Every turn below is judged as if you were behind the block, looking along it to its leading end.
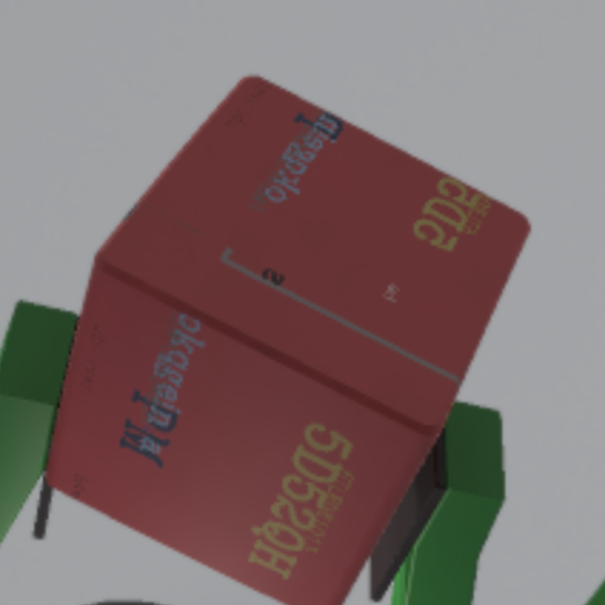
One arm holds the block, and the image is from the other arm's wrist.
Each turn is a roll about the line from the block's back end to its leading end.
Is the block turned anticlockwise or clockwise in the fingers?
anticlockwise
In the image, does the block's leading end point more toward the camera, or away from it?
toward
